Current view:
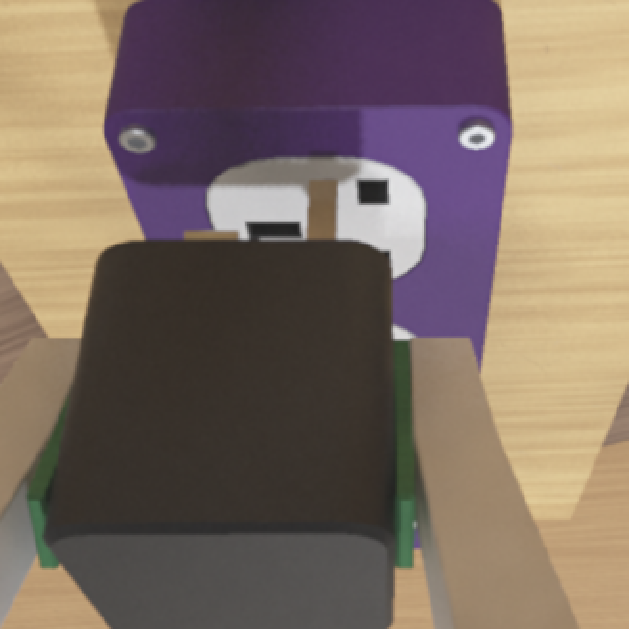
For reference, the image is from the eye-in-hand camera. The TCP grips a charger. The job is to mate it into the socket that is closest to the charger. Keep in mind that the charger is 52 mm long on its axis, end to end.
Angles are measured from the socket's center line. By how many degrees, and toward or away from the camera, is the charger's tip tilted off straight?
3 degrees, away from the camera.
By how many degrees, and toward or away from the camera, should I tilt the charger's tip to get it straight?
3 degrees, toward the camera.
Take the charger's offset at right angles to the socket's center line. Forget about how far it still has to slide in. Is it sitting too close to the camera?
Yes
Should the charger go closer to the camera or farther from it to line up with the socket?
Farther
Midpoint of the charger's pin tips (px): (263, 235)
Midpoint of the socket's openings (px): (318, 229)
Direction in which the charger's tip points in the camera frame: [-0.01, -0.79, 0.61]
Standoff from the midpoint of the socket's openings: 11.4 mm
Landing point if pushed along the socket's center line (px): (268, 173)
